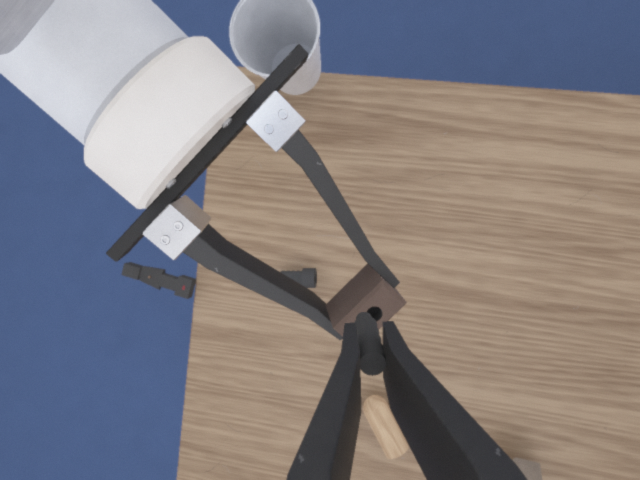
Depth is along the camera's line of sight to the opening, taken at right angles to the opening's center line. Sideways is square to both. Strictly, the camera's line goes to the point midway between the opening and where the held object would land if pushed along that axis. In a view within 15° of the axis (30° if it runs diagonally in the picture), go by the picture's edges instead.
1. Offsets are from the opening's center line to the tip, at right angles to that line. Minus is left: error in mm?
-4.8 mm
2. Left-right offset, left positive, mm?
4.8 mm
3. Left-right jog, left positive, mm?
-4.8 mm
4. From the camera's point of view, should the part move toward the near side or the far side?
Toward the far side.
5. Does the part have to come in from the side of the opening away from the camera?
No
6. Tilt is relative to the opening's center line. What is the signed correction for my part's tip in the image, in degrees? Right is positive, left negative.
-7°
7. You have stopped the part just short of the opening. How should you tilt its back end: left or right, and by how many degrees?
Right, 7°
